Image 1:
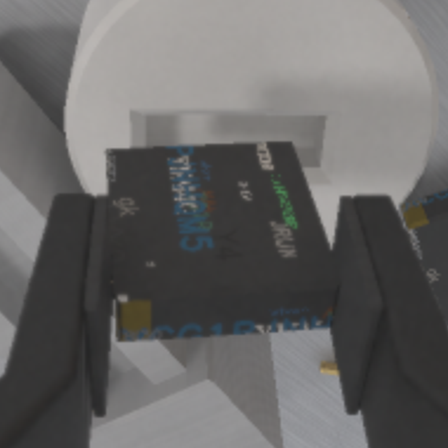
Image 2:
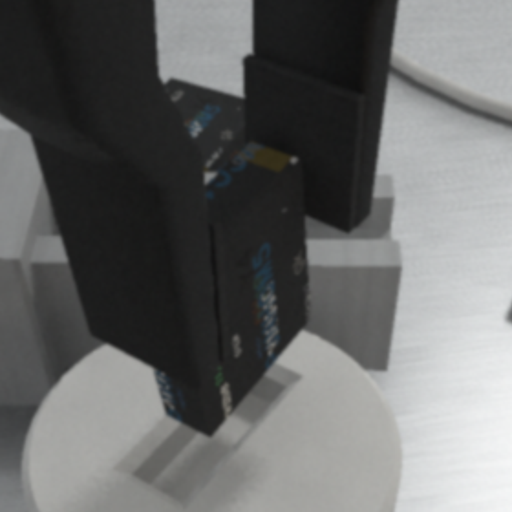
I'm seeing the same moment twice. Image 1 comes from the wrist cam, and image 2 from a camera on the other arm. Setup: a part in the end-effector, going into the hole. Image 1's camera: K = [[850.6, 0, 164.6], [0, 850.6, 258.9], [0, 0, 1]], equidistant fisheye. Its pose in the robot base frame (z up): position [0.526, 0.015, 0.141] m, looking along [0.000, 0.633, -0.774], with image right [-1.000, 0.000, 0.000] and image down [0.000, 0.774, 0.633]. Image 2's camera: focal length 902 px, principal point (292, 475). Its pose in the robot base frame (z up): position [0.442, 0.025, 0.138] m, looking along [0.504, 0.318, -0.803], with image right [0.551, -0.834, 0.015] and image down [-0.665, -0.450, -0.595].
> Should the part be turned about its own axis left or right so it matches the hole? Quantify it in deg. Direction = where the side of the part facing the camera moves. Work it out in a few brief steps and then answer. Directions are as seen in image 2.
Across its leading end, its midline runs from (223, 360) to (259, 377)
Matched to the hole, that would run from (223, 360) to (259, 377)
So it's rolled about 0°
Final answer: 0°
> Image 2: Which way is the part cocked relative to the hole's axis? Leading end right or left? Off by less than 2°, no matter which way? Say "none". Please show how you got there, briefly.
Leading end at (241, 368)
30 mm back along its center line: (216, 219)
If it were straight, that would be at (234, 210)
The difference has a component of 18.2 px left
At about 7.67 px/mm, that's 18.2 / 7.67 = 2.4 mm
Its tail end leans asin(2.4 / 30) = 5° that way, so its leading end points right
Final answer: Right
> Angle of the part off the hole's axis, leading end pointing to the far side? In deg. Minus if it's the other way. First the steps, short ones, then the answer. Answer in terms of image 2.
If it were straight, the part would be seen about 43° from end-on
It's seen about 41° from end-on
Its tail end leans 43 - 41 = 2° to the near side, so its leading end points to the far side
Final answer: 2
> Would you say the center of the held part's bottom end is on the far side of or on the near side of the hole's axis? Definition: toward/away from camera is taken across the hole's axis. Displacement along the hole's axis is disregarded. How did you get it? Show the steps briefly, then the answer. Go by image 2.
Image 2: leading end at (241, 368), hole at (211, 421)
Image 1: leading end at (198, 165), hole at (235, 147)
Let g be the gap along the axis, d the offset away from image 2's camera, and s the offset to the right in image 2
s ≈ 5.3 mm
In image 2 it looks 7.8 mm out along the axis: 0.64 g + 0.76 d - 0.02 s = 7.8
In image 1 it looks -5.8 mm across the axis (right is positive): -0.87 d - 0.5 s = -5.8
Solving: g = 8.1 mm, d = 3.6 mm
Final answer: Far side
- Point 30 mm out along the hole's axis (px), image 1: (250, 268)
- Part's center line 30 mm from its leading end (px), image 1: (226, 303)
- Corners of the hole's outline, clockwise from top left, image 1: (143, 120), (328, 122), (321, 174), (143, 173)
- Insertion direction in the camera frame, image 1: [0.00, -0.63, 0.77]
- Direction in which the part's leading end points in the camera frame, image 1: [-0.09, -0.65, 0.75]
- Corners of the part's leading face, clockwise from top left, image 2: (269, 307), (304, 323), (210, 435), (173, 416)
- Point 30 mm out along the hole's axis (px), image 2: (199, 278)
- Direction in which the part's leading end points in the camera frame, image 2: [0.06, 0.55, 0.83]
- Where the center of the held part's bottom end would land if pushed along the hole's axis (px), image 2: (242, 402)
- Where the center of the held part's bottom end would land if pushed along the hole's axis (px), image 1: (196, 137)
